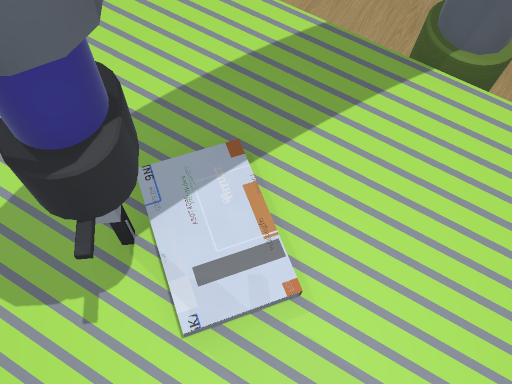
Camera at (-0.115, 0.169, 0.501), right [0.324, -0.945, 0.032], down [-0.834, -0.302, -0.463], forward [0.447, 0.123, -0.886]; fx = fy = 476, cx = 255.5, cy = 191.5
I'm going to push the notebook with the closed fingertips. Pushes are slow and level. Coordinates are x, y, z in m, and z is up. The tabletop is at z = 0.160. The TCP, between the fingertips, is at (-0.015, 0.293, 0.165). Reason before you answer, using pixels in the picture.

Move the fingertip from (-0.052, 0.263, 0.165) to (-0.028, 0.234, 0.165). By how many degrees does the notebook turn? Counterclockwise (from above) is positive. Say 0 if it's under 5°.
Center of mass: (214, 229)
Path: (144, 297) to (195, 279)
Looking along the push, its line passes 0.033 m right of the center of mass.
Pushing on the right turns it counterclockwise.
Answer: 12
